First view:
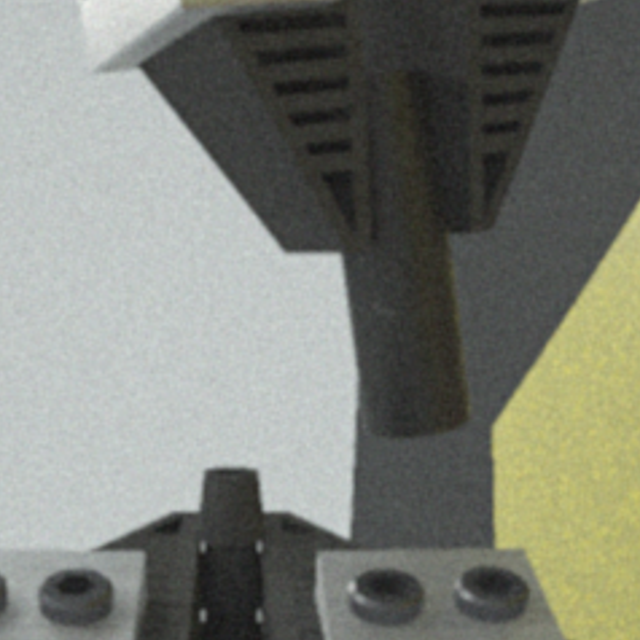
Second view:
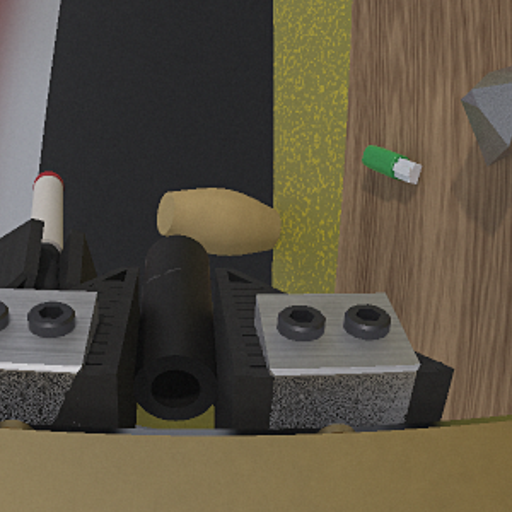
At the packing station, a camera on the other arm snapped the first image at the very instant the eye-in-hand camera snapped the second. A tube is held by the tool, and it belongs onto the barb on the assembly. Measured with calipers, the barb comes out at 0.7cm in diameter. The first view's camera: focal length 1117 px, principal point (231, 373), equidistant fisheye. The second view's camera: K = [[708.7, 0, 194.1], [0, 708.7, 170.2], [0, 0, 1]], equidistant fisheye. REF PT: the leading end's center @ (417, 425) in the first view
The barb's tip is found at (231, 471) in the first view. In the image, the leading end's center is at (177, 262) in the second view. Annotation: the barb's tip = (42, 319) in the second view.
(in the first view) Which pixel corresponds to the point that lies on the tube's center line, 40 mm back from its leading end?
(371, 84)
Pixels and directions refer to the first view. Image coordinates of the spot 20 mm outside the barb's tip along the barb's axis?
(231, 266)
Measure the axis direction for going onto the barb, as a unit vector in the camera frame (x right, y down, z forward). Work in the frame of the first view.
[0.00, 0.99, 0.11]
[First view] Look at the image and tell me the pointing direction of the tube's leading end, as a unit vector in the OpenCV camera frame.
[0.15, 0.98, 0.15]
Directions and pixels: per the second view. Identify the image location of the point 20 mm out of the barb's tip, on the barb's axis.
(41, 379)
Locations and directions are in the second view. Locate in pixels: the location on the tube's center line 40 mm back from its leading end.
(175, 386)
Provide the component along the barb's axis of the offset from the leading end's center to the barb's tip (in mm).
1.1 mm
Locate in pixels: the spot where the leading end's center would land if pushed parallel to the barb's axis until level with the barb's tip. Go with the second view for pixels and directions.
(176, 260)
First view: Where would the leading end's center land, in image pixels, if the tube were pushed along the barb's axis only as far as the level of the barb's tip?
(417, 435)
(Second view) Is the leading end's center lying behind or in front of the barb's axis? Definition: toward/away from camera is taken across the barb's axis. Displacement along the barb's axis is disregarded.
in front
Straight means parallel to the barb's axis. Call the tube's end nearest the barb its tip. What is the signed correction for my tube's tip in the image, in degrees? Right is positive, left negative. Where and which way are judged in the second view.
-9°
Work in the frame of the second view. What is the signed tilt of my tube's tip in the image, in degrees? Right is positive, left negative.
9°
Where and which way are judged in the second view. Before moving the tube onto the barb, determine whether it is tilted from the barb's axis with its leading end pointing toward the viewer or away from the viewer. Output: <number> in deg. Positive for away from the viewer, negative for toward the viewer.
+1
